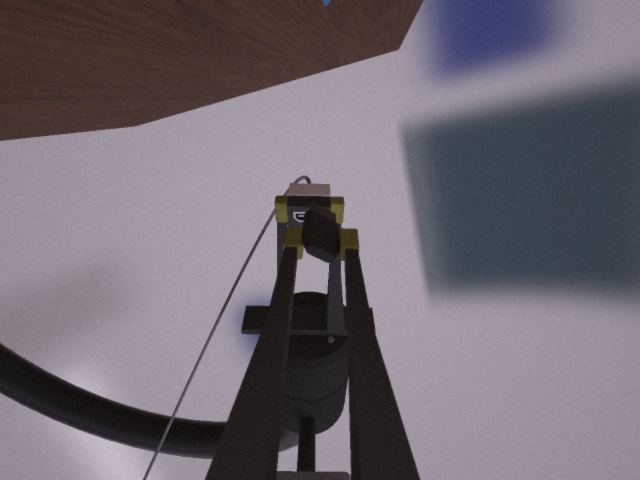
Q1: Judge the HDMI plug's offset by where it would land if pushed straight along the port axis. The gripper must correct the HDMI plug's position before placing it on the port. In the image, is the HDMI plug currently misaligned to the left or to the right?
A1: To the right

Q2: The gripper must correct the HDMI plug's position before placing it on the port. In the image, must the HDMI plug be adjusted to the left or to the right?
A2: To the left

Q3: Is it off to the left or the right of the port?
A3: right

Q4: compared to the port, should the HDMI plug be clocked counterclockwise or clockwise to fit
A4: counterclockwise

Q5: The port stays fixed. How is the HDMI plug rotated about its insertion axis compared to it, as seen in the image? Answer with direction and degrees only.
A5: clockwise 30 degrees

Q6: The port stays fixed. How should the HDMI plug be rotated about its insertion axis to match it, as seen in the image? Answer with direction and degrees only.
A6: counterclockwise 30 degrees

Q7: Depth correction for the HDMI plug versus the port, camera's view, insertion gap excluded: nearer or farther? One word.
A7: farther

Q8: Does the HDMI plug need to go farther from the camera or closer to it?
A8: Farther from the camera, by 9 mm.

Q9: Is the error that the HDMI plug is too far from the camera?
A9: No

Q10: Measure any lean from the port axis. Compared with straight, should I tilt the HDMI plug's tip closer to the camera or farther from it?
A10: Closer to the camera.

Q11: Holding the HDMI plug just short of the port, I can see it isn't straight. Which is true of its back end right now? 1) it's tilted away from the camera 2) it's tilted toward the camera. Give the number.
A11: 2
